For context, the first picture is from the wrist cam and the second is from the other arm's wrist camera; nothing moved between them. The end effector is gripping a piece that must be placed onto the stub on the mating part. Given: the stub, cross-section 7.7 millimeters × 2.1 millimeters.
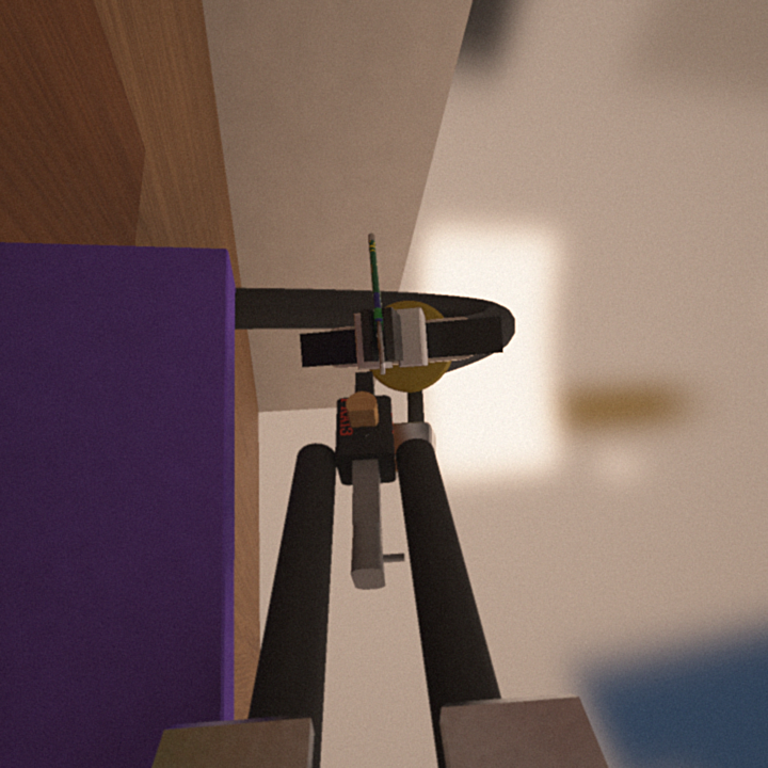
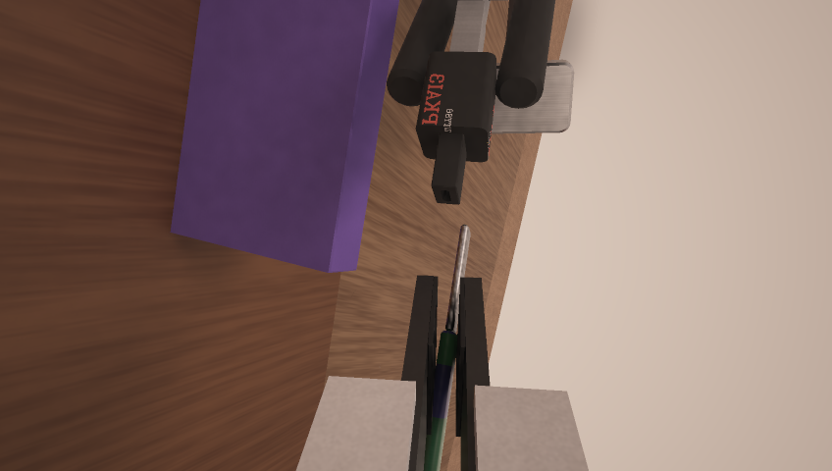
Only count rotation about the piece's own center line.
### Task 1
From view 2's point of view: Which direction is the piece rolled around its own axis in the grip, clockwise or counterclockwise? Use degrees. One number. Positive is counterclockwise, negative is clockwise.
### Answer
-4
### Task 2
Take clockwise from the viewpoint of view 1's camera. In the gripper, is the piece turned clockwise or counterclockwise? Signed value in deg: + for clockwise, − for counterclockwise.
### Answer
-4
